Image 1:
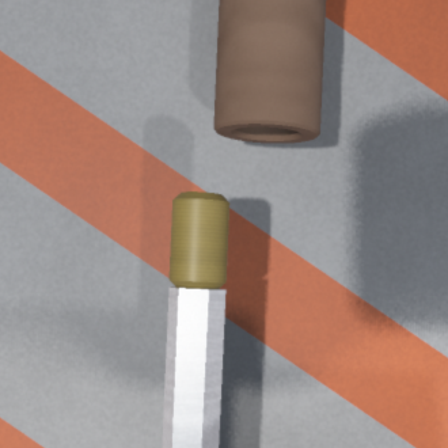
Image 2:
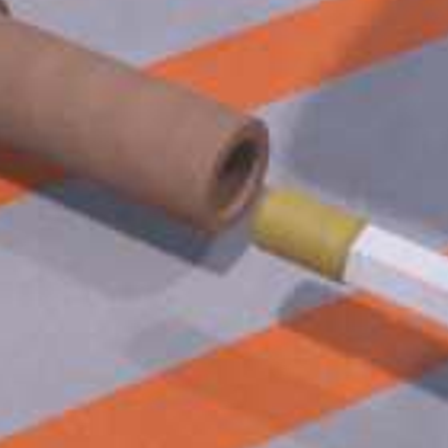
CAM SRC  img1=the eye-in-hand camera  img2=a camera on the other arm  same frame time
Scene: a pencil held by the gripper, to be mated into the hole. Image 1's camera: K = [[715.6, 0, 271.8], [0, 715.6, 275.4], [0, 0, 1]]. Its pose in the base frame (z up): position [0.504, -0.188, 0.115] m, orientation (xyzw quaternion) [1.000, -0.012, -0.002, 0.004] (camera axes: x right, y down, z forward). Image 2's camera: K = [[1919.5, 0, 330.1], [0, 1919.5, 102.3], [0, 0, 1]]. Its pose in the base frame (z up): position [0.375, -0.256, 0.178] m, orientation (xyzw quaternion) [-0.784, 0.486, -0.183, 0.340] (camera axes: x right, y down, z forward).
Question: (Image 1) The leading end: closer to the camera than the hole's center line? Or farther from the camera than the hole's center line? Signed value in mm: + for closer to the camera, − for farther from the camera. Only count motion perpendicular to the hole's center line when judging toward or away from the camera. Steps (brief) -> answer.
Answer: Image 1: leading end at (201, 194), hole at (266, 134)
Image 2: leading end at (264, 213), hole at (237, 178)
Let g be the gap along the axis, d the offset away from image 1's camera, and s the offset to the right in image 1
s ≈ -8.5 mm
In image 1 it looks 8.1 mm out along the axis: 0.98 g + 0.19 d + 0.01 s = 8.1
In image 2 it looks 2.5 mm across the axis (down is positive): 0.65 d - 0.76 s = 2.5
Solving: g = 9.5 mm, d = -6.1 mm
Final answer: +6.1
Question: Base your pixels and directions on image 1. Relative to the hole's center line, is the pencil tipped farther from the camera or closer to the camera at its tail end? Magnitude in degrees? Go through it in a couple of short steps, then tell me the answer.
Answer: If it were straight, the pencil would be seen about 84° from end-on
It's seen about 84° from end-on
Its tail end leans 84 - 84 = 0°
Final answer: 0 degrees
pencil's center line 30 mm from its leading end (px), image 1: (191, 421)
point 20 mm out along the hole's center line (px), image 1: (260, 276)
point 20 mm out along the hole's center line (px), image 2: (384, 240)
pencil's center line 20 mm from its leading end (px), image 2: (422, 281)
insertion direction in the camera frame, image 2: [-0.85, -0.34, 0.40]
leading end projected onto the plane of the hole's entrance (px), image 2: (193, 183)
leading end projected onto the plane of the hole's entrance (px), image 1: (204, 121)
